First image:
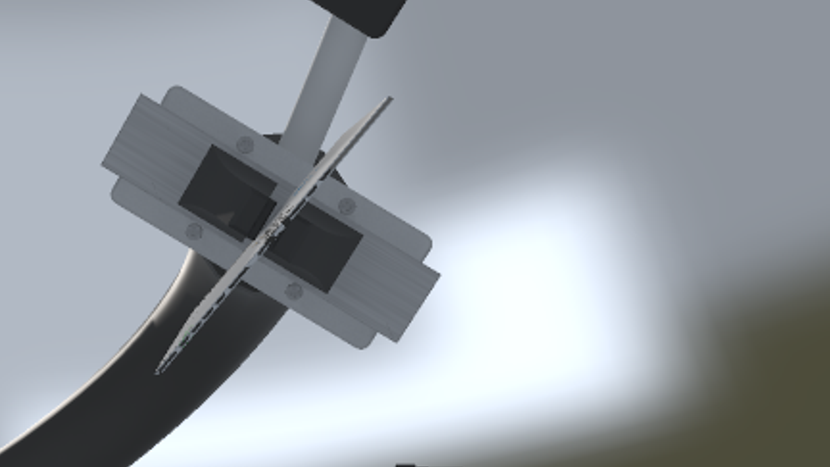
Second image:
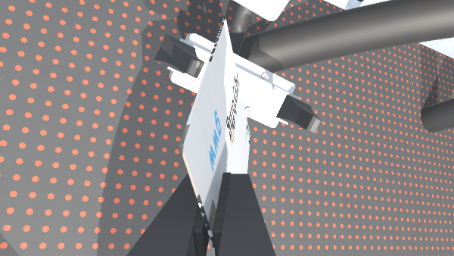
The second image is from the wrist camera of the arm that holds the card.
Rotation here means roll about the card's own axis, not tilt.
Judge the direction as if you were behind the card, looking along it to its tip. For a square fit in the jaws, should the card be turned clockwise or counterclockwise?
clockwise

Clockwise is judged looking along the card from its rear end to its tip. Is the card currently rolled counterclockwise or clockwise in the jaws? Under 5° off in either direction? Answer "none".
counterclockwise
